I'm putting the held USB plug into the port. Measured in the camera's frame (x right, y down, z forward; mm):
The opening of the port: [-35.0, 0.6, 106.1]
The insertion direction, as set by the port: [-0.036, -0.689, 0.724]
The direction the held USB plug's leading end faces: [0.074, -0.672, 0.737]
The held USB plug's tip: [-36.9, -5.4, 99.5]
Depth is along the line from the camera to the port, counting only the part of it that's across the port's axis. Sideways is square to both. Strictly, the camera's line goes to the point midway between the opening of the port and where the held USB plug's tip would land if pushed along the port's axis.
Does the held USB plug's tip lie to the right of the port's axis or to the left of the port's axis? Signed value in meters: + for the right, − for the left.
-0.0057
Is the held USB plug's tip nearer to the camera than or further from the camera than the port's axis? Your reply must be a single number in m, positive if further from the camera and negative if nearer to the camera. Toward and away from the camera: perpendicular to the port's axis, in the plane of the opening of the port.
-0.0071
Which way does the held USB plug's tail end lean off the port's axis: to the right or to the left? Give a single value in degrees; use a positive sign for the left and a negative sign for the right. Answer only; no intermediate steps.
6.2
